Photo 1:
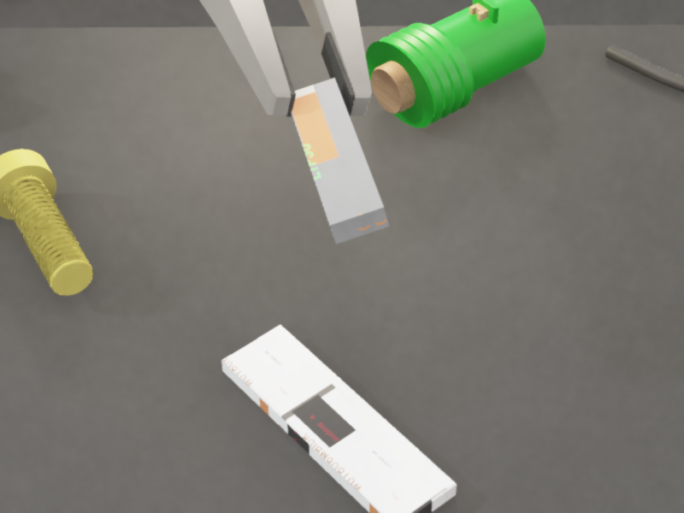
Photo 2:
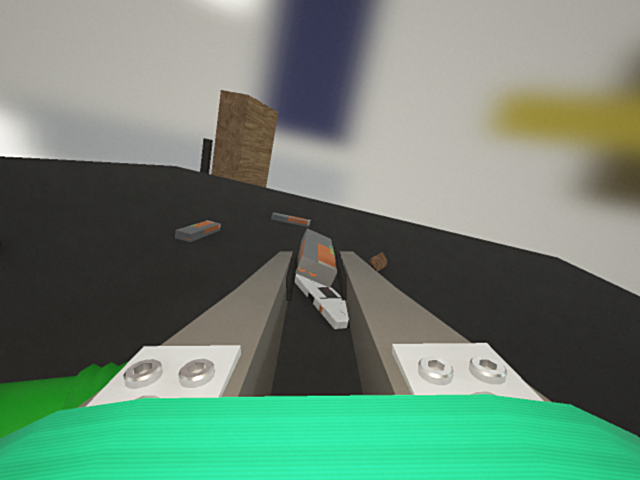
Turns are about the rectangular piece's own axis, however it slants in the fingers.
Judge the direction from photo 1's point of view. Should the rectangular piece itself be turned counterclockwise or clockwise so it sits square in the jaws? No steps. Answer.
clockwise

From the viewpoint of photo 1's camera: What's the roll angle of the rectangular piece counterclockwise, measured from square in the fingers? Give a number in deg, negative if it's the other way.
24.5

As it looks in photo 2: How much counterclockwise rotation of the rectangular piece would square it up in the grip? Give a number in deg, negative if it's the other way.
24.5

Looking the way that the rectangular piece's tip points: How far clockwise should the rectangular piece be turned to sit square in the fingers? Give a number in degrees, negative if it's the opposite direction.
-24.5
